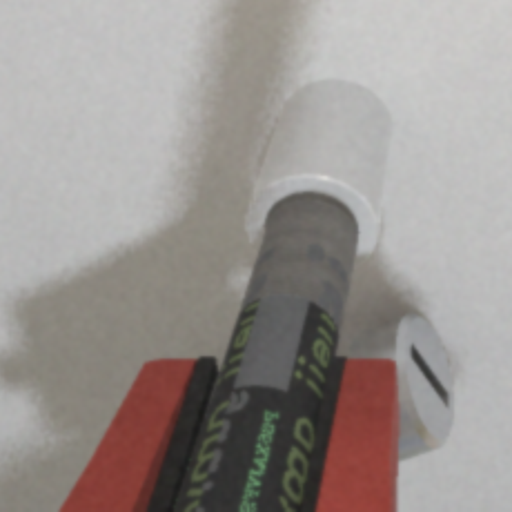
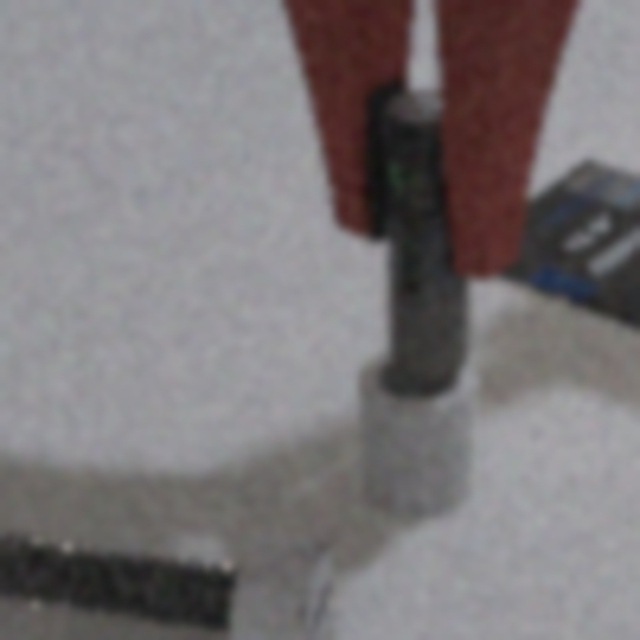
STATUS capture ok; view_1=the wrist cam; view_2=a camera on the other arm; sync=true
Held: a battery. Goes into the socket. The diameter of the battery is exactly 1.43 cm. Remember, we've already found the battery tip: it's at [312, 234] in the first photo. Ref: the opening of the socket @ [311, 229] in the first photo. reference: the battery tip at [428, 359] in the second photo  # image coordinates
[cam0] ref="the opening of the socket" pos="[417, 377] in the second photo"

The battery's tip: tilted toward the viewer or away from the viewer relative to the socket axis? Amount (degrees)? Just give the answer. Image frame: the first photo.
0.0°

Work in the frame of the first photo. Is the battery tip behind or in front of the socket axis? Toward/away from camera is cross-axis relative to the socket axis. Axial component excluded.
in front
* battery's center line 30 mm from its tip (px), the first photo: [262, 428]
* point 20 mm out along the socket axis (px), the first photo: [284, 343]
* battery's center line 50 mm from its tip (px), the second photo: [427, 106]
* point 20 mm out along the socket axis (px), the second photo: [417, 282]
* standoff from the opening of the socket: 3.1 mm
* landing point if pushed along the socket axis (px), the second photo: [428, 373]
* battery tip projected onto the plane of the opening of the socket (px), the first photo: [316, 218]

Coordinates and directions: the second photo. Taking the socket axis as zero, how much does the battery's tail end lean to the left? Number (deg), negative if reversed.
+0.6
